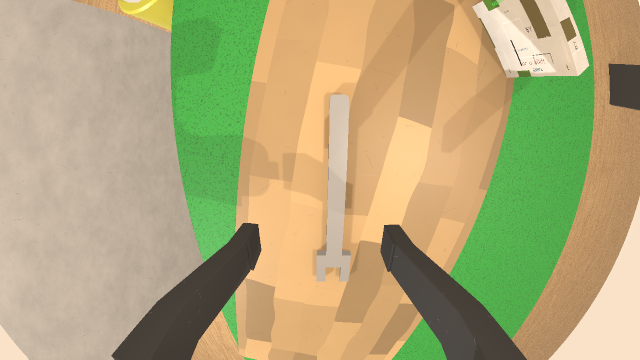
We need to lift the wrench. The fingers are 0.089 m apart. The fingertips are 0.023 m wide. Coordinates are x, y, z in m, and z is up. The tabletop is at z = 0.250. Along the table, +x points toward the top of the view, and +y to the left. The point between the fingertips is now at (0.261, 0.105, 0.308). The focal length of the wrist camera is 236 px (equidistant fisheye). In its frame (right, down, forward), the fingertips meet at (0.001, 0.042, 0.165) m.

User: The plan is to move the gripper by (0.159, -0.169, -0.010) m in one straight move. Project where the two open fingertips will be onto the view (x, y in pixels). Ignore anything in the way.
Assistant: (483, 33) and (549, 60)

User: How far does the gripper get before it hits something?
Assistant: About 0.187 m
